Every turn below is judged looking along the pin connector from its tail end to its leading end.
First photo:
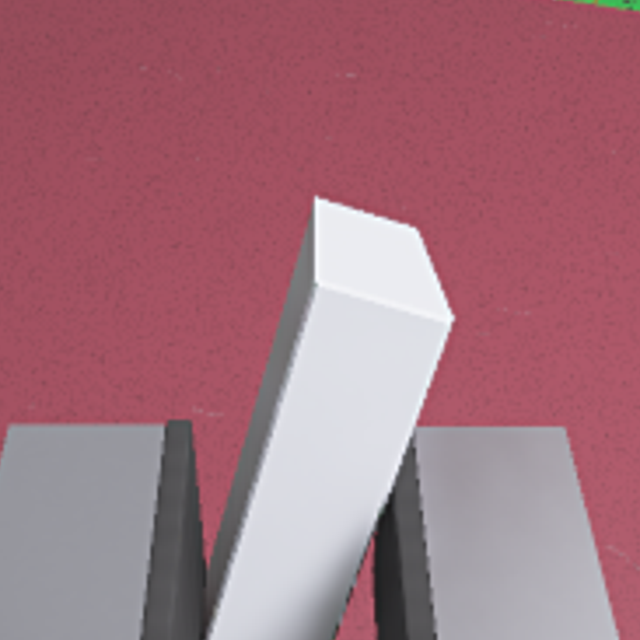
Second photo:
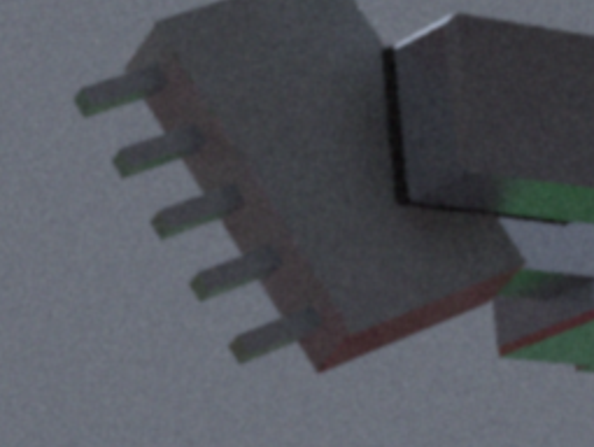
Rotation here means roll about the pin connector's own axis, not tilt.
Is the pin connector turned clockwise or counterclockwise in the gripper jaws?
Clockwise

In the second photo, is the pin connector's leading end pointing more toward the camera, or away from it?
Toward
